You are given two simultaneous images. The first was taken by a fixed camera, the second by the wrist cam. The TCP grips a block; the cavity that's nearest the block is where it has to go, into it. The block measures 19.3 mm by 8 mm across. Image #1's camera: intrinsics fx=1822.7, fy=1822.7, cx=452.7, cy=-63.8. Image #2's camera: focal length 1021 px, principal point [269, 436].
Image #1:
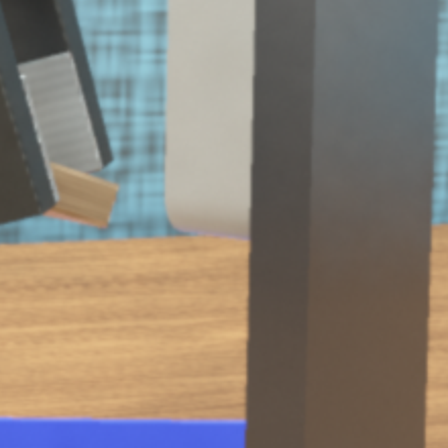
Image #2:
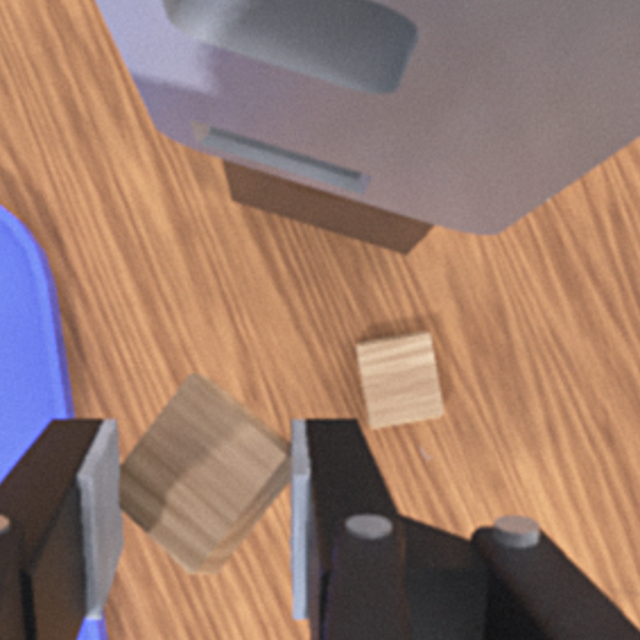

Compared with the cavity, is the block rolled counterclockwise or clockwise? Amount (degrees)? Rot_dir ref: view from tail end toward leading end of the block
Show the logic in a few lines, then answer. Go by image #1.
Across its leading end, its midline runs from [69, 210] to [79, 176]
Matched to the cavity, that would run from [75, 211] to [73, 176]
So it's rolled about 23° counterclockwise
Answer: Counterclockwise, 23°

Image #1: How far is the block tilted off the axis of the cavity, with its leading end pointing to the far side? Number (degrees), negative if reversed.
-21

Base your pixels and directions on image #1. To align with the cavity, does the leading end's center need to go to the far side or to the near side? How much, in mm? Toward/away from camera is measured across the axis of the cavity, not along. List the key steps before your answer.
Image #1: leading end at [74, 193], cavity at [258, 136]
Image #2: leading end at [251, 413], cavity at [280, 158]
Let g be the gap along the axis, d the offset away from image #1's camera, and s the offset downward in image #1
s ≈ 13.6 mm
In image #1 it looks 30.7 mm out along the axis: 0.89 g - 0.46 d + 0.01 s = 30.7
In image #2 it looks 6.6 mm across the axis (right is positive): -0.96 d + 0.3 s = 6.6
Solving: g = 33.0 mm, d = -2.6 mm
Answer: Far side, 2.6 mm

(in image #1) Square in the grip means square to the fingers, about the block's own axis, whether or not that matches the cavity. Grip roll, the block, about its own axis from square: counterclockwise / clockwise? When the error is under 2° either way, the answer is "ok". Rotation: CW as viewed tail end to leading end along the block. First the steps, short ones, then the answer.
Across its leading end, its midline runs from [69, 210] to [79, 176]
Square in the fingers, that would run from [75, 210] to [73, 176]
So it's rolled about 26° counterclockwise
Answer: Counterclockwise

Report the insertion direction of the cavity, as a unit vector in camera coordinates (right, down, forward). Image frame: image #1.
[0.93, 0.06, -0.37]

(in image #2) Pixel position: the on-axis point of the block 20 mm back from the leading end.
[167, 521]

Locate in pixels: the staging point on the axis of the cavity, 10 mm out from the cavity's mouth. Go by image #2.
[258, 233]

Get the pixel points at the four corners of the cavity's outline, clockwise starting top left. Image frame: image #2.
[201, 125], [361, 175], [355, 190], [206, 143]

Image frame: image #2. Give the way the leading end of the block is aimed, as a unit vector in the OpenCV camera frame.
[0.61, -0.79, -0.11]

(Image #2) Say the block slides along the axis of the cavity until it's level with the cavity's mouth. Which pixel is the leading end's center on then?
[319, 190]

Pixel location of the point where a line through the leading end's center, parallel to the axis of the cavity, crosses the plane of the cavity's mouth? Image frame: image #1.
[240, 215]
